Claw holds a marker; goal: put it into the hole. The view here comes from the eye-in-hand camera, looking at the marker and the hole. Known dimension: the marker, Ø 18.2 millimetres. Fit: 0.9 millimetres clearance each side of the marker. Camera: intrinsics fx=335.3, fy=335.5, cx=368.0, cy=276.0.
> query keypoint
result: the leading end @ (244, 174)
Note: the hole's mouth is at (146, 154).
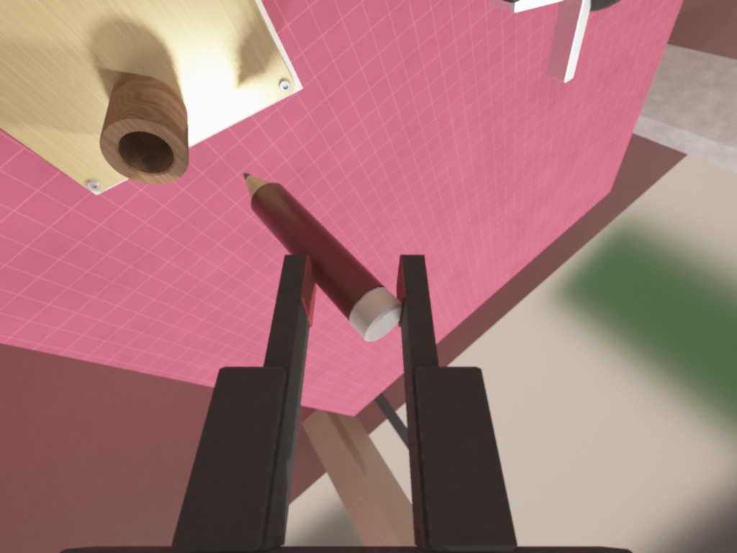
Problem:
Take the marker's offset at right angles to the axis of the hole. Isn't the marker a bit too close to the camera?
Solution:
No

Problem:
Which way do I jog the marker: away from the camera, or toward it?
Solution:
toward

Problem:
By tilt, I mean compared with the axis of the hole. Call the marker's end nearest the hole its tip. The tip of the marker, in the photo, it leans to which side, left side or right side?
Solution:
left

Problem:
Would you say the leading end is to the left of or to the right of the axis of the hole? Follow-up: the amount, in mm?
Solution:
right, 39.8 mm

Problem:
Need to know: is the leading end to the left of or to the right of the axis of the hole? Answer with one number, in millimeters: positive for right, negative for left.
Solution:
39.8

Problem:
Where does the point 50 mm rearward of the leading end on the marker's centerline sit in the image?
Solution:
(300, 232)

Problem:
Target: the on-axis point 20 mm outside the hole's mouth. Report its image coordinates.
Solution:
(143, 183)

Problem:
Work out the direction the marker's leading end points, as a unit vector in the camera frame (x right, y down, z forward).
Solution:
[-0.63, -0.63, 0.44]

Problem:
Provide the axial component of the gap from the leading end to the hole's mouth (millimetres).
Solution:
0.5 mm

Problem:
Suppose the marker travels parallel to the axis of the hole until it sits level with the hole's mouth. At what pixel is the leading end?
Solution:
(244, 173)
